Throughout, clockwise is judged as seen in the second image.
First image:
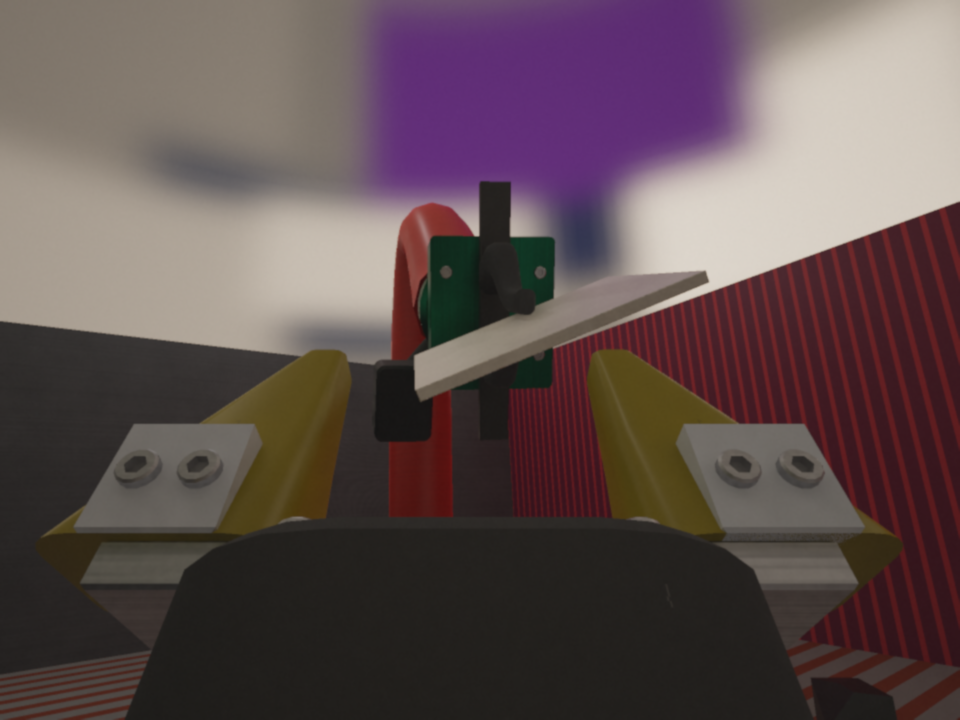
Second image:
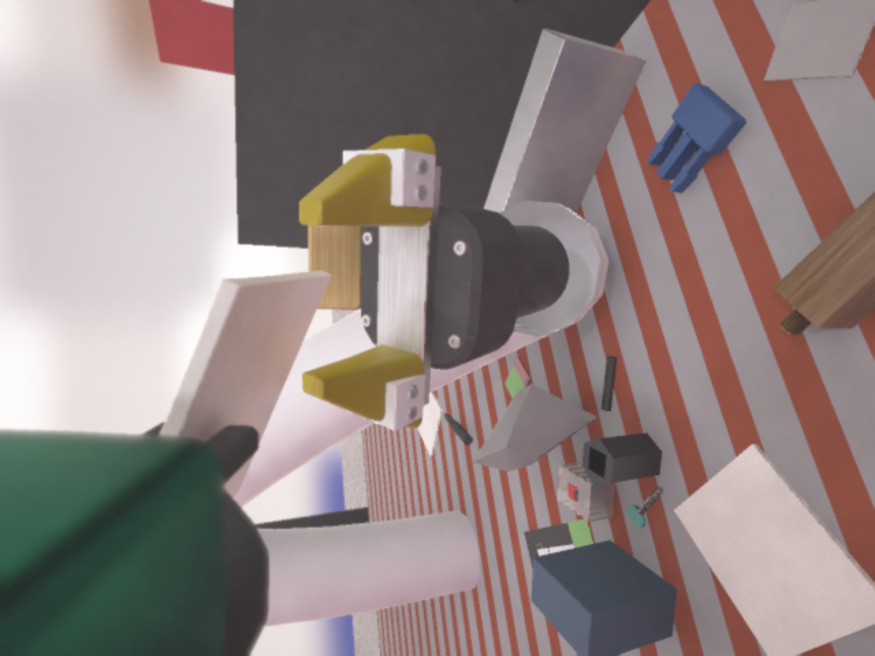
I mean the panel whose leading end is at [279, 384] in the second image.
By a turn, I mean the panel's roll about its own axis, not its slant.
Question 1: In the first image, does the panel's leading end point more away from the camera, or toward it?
toward
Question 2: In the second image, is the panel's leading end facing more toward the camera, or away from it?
away
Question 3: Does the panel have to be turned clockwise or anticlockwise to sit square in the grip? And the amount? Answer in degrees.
anticlockwise, 22°
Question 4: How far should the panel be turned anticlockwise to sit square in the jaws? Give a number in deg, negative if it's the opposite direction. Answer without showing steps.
22
